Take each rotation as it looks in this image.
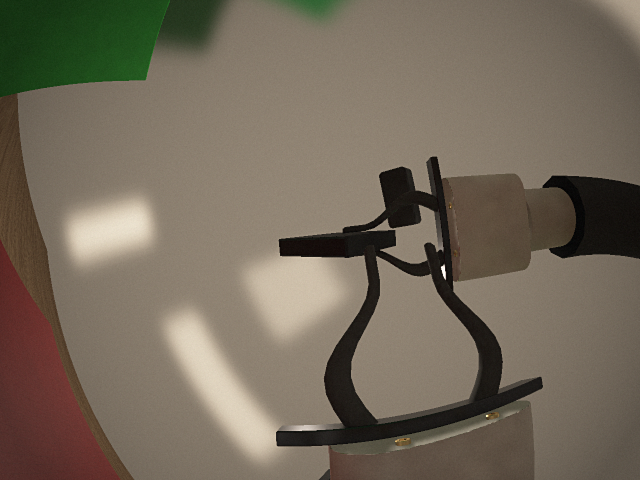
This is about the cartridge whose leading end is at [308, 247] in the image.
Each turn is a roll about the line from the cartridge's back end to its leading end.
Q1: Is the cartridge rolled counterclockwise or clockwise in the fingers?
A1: clockwise

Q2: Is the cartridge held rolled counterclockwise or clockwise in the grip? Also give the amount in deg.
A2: 3.9° clockwise
